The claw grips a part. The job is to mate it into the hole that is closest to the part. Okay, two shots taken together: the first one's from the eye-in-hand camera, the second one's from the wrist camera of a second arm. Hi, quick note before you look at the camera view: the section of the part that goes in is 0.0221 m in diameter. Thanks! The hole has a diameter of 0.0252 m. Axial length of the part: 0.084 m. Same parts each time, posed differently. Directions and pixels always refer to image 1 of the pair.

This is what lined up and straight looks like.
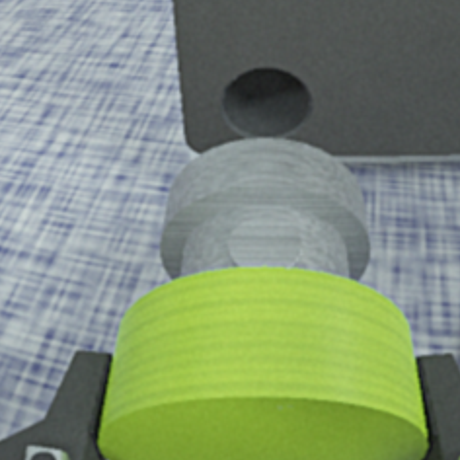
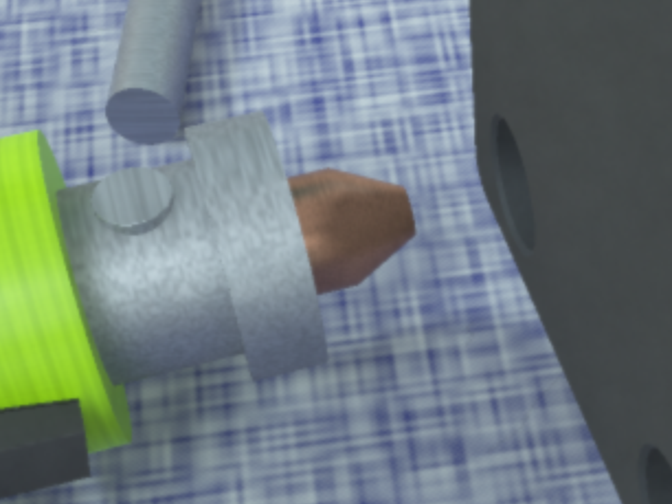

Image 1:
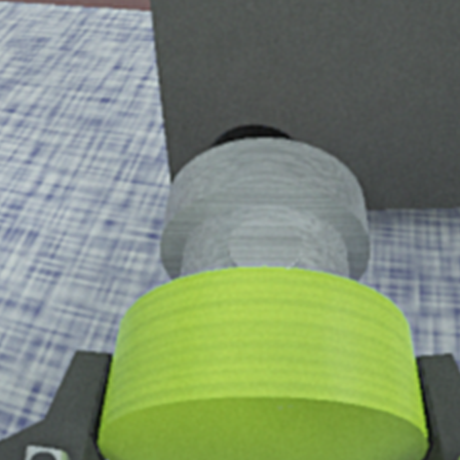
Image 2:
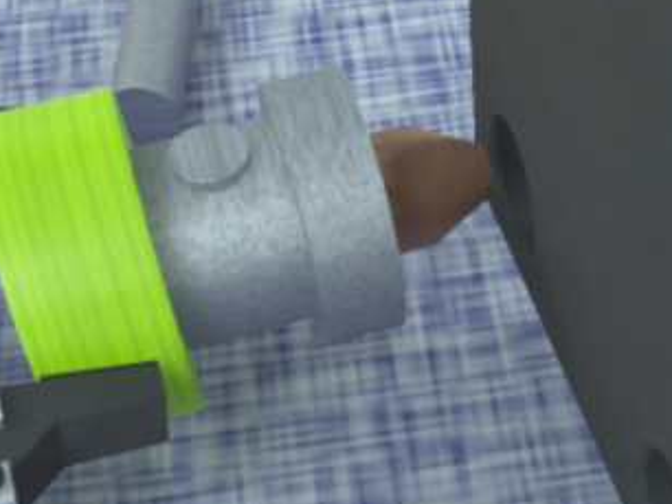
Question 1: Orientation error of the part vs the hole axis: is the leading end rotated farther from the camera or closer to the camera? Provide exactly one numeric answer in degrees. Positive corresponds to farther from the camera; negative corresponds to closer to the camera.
0
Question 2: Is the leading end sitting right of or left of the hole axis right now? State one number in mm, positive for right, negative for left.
2.8
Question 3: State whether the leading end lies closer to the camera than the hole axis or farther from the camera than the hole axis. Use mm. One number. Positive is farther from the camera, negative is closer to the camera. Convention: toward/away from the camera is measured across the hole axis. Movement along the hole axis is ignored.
-8.8
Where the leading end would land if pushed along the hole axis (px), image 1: (266, 138)

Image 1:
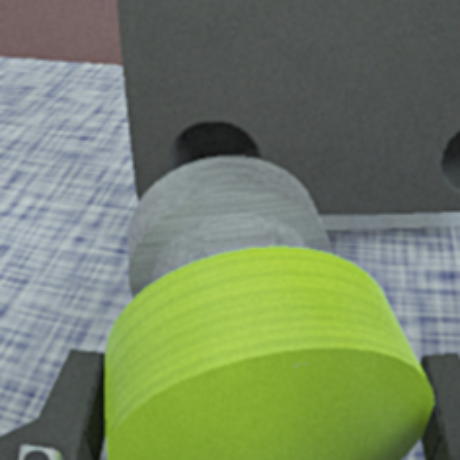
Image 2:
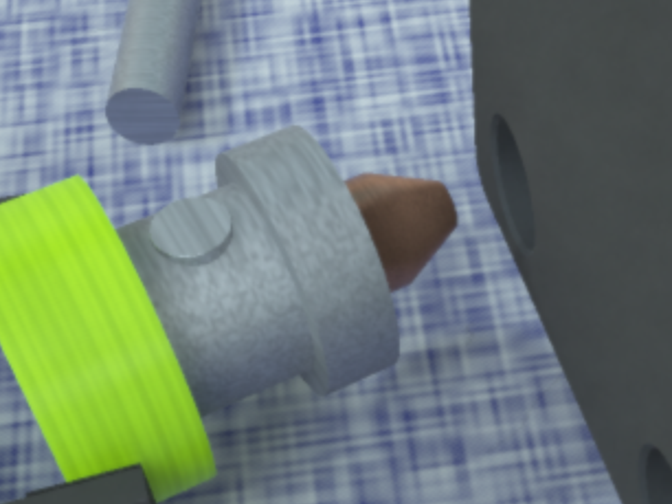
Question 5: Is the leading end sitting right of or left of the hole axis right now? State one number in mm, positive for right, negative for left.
0.1
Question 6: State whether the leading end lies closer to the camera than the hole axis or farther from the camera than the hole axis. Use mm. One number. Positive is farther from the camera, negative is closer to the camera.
0.5
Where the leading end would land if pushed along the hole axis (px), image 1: (215, 162)

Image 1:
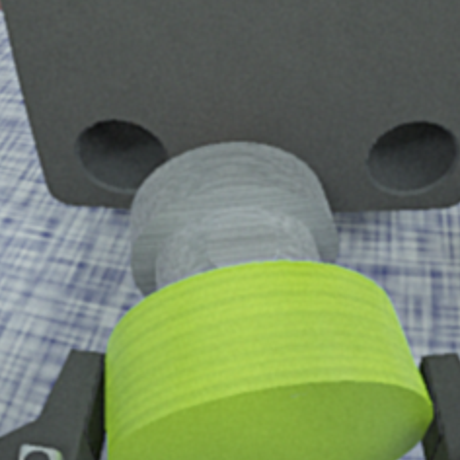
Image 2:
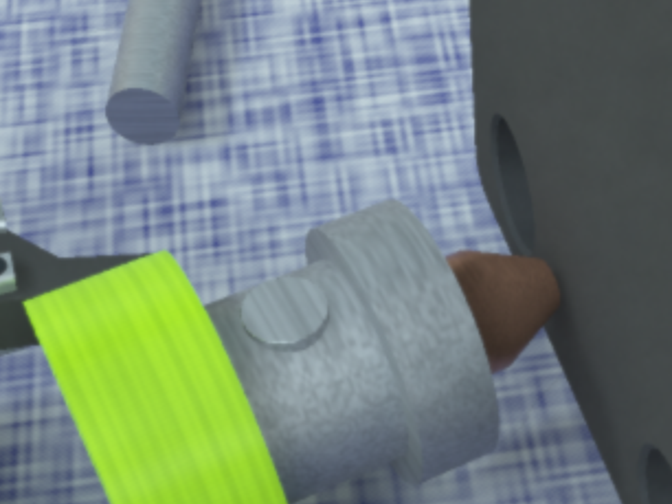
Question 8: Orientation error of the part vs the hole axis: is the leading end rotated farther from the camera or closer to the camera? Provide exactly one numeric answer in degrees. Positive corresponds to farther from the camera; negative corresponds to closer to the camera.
3
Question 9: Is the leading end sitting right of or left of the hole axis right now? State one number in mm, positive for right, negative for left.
25.9
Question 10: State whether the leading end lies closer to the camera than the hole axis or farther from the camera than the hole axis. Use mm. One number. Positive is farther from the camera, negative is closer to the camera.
-8.3
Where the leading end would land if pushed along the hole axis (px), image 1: (218, 155)
